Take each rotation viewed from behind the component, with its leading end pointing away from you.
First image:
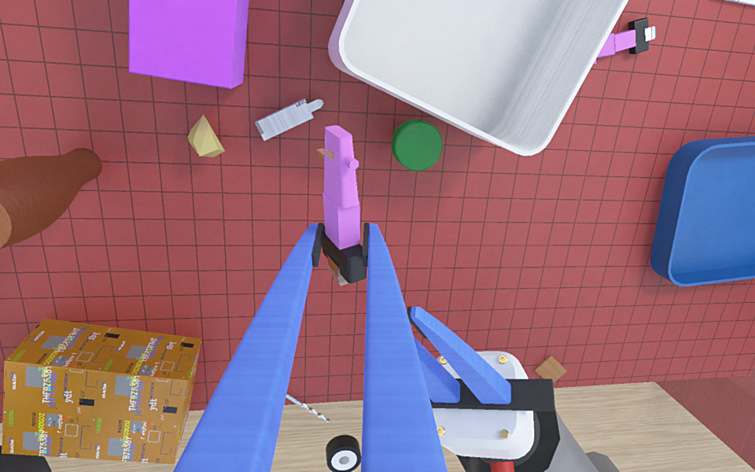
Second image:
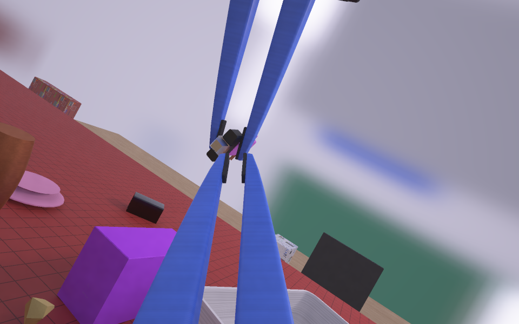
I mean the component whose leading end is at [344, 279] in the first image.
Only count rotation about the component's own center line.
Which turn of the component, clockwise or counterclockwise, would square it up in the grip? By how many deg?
30 degrees clockwise
